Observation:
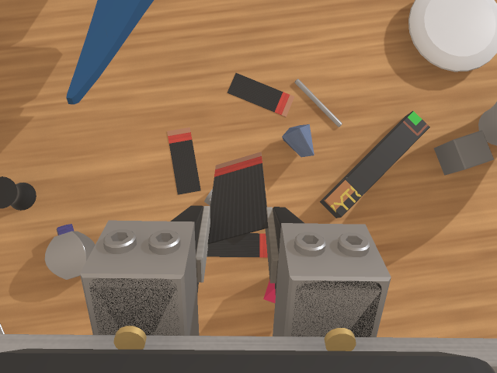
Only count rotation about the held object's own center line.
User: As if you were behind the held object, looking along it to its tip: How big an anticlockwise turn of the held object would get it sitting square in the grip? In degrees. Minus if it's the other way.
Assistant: -19

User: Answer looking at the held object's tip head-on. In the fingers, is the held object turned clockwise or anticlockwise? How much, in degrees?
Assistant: clockwise, 19 degrees

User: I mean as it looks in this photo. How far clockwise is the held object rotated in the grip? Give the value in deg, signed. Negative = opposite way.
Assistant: -19

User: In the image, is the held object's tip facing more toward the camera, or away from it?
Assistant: away

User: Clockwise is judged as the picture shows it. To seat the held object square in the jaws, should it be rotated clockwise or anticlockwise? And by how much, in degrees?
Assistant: clockwise, 19 degrees
